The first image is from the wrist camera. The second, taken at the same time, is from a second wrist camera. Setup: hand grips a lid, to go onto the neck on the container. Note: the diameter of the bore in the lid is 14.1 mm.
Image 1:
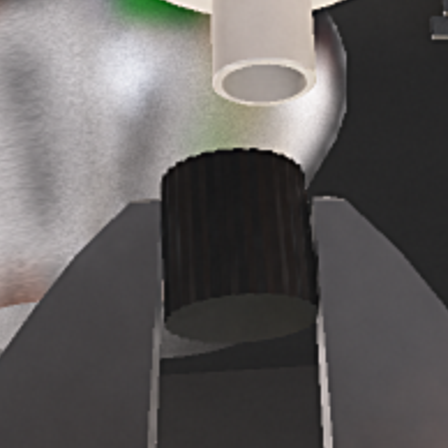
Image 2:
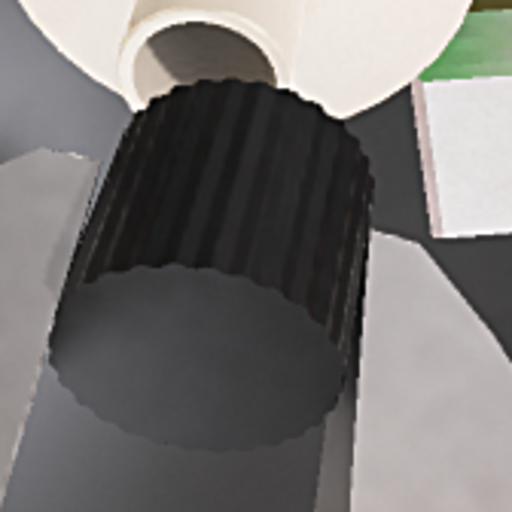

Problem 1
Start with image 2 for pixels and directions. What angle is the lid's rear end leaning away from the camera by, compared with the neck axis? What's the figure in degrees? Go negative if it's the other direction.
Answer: 4
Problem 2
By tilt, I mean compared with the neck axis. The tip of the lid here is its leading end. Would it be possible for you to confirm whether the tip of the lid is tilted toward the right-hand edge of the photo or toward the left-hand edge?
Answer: It is tilted toward the right-hand edge.
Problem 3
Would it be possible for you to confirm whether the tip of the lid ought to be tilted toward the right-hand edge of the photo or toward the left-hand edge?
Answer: It ought to be tilted toward the left-hand edge.
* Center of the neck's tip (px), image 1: (264, 84)
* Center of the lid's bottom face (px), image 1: (232, 180)
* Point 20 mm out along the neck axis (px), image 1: (269, 234)
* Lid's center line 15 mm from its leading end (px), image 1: (241, 298)
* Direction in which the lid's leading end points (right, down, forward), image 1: [-0.07, -0.83, 0.56]
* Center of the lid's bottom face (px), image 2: (248, 177)
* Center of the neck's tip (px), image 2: (205, 81)
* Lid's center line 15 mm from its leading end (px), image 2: (206, 335)
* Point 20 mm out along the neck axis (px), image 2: (165, 250)
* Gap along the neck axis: 12.5 mm
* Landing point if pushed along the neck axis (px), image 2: (265, 79)
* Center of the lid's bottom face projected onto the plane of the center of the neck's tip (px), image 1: (231, 91)
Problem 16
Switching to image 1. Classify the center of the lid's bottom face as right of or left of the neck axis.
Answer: Left
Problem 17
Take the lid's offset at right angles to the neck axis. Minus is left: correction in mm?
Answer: 4.4 mm
